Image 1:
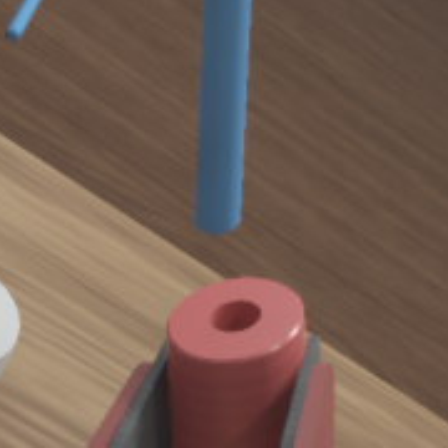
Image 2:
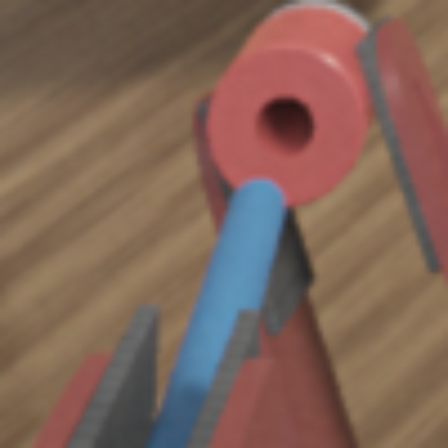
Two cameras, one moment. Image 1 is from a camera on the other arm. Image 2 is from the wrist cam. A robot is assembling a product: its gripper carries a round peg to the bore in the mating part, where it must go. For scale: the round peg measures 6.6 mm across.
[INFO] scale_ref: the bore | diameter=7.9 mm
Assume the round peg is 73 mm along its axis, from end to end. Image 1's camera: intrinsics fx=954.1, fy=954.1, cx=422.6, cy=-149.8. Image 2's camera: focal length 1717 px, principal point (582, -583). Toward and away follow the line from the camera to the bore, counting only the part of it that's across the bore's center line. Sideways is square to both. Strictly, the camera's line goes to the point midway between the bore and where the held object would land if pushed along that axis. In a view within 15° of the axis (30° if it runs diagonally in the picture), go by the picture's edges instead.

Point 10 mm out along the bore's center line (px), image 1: (233, 255)
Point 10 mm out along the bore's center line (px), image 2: (270, 152)
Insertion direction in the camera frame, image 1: [0.00, 0.99, 0.14]
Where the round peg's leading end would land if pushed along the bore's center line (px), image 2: (283, 156)
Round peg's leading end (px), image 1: (216, 227)
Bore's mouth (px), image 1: (235, 315)
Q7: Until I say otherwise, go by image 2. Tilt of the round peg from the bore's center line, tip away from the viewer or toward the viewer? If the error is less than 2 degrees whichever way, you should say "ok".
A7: Away
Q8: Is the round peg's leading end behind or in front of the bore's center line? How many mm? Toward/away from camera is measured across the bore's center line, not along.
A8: Behind, 3.4 mm
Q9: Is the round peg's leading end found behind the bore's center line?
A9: Yes
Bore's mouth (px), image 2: (285, 126)
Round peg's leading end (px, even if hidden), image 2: (258, 203)
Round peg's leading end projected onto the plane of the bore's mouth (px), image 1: (220, 330)
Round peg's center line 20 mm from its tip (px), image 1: (222, 100)
